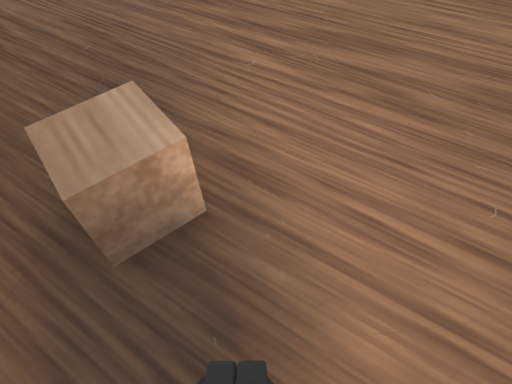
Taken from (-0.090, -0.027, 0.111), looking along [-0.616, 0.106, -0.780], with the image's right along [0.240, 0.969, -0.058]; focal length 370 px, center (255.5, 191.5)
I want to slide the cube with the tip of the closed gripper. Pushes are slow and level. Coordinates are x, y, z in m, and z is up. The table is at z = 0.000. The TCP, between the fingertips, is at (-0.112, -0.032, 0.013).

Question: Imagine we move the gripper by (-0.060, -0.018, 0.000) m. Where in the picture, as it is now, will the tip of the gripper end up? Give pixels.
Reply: (147, 205)

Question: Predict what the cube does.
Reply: It slides along with almost no turn.

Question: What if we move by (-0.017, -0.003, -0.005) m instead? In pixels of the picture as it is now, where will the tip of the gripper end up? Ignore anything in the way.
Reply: (215, 321)
